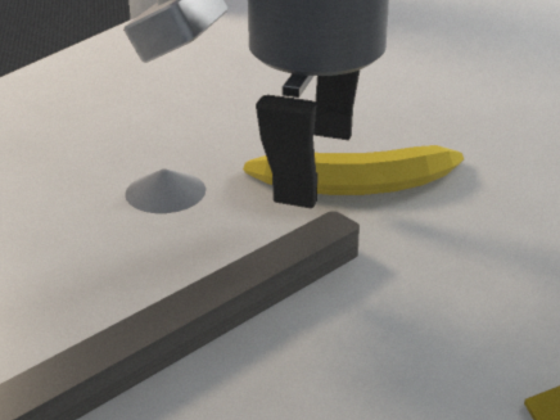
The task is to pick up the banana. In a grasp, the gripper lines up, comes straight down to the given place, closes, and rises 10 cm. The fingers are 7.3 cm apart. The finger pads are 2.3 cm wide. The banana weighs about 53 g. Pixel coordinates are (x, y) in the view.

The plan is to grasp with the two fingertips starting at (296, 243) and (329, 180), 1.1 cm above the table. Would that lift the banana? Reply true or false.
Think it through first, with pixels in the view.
Way in: a finger hits the banana at (348, 163).
Answer: false
